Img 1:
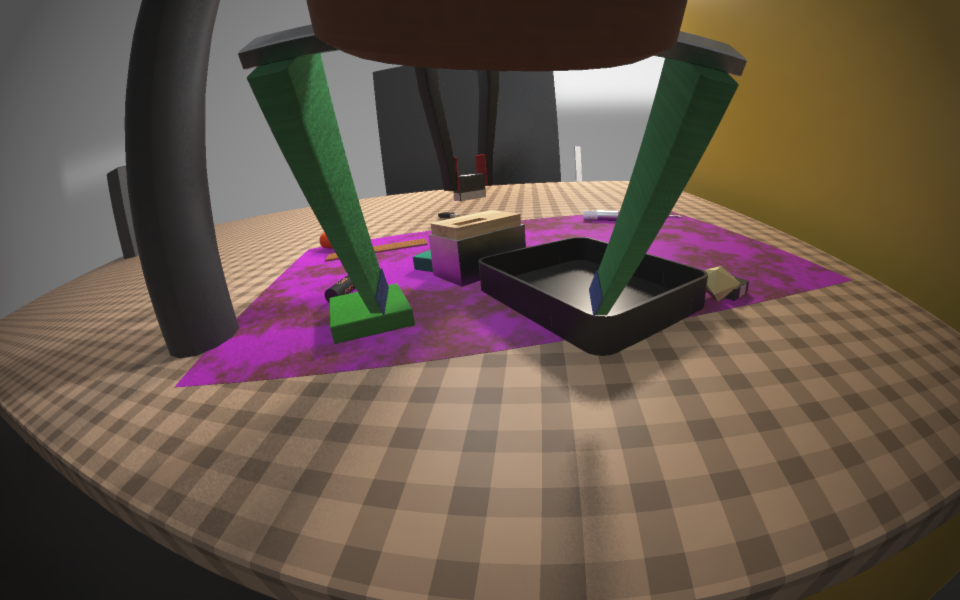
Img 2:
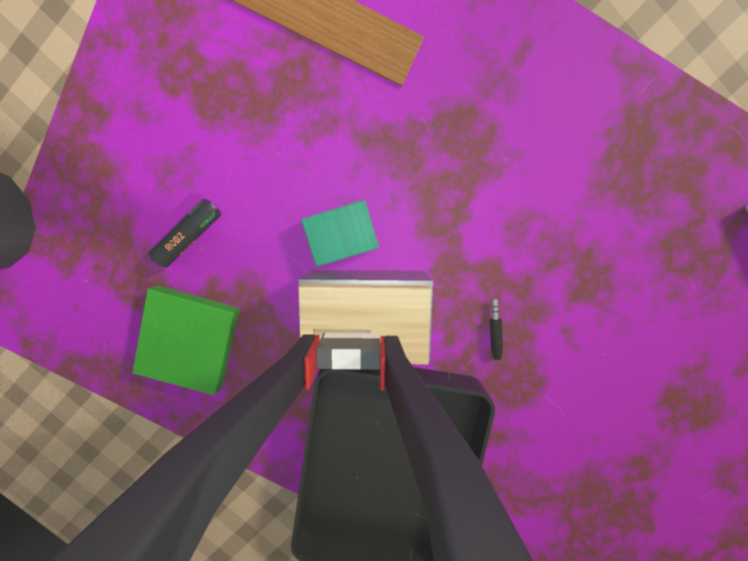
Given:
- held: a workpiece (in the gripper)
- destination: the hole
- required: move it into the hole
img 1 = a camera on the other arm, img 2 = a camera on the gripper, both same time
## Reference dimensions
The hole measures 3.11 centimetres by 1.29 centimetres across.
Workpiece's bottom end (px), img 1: [470, 199]
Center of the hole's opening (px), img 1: [469, 221]
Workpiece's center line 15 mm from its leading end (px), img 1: [469, 182]
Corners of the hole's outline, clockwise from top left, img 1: [450, 224], [479, 217], [488, 219], [459, 225]
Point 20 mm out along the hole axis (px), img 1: [467, 198]
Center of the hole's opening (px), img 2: [342, 340]
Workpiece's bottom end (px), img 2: [351, 342]
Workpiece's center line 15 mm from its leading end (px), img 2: [349, 353]
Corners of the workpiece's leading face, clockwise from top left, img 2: [323, 332], [380, 333], [379, 351], [323, 351]
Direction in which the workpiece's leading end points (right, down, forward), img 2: [0.00, -0.18, 0.98]
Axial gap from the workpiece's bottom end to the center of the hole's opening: 18.5 mm
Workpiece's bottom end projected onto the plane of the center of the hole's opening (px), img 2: [354, 330]
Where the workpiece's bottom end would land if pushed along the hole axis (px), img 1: [472, 219]
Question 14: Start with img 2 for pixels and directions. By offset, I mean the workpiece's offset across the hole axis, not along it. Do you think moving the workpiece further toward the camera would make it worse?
Yes
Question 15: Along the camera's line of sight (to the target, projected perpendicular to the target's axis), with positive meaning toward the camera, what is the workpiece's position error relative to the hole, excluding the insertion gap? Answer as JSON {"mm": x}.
{"mm": 7.1}
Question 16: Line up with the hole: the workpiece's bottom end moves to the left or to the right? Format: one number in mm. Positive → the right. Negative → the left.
-5.0
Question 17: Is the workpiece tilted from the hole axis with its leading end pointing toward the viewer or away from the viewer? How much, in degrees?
1° toward
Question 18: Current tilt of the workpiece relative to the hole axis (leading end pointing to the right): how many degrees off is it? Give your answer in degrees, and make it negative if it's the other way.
-1
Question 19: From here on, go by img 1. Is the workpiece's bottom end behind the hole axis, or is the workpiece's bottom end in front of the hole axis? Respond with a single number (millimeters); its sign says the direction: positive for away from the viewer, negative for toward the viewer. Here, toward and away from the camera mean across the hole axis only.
8.4
